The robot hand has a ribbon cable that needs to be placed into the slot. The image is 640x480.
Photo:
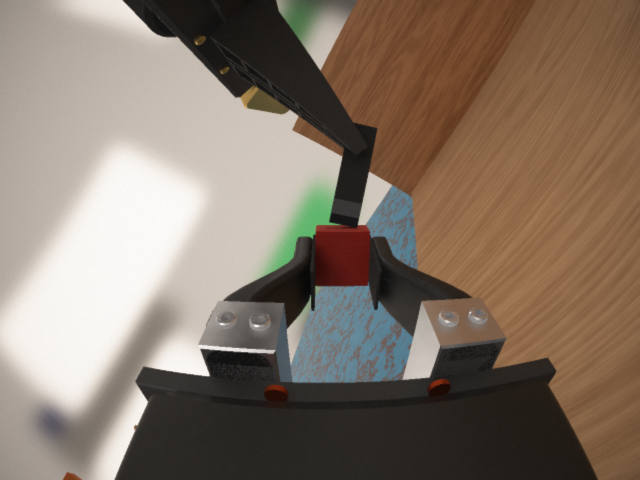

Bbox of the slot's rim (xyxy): [327, 227, 357, 228]
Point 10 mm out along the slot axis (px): (342, 203)
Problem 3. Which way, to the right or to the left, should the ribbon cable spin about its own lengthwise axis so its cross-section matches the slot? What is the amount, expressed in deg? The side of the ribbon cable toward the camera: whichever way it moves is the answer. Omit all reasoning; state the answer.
0 degrees
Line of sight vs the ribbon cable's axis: 85 degrees
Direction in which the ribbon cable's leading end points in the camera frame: [-0.20, 0.97, 0.15]
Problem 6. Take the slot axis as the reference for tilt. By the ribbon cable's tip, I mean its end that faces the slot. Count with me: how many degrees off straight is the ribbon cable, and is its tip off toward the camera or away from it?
7 degrees, toward the camera.
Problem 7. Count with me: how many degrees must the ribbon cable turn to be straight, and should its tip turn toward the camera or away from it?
7 degrees, away from the camera.
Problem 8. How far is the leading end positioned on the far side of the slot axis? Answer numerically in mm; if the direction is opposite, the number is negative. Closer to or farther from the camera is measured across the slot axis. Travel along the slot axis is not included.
-1
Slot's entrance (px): (342, 227)
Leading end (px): (343, 225)
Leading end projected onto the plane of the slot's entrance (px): (342, 228)
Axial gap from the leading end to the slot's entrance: 1 mm
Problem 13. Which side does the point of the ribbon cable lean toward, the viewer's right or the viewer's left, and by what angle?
The viewer's left, 11°
